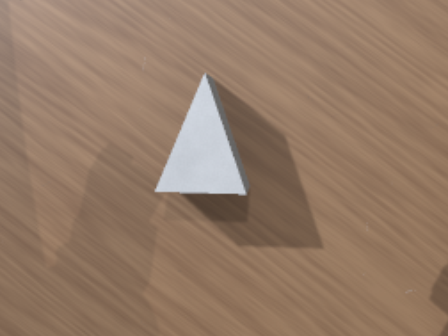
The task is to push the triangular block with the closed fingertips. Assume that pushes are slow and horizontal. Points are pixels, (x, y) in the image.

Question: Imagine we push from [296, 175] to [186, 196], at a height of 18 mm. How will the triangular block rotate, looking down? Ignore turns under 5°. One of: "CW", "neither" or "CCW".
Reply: CW
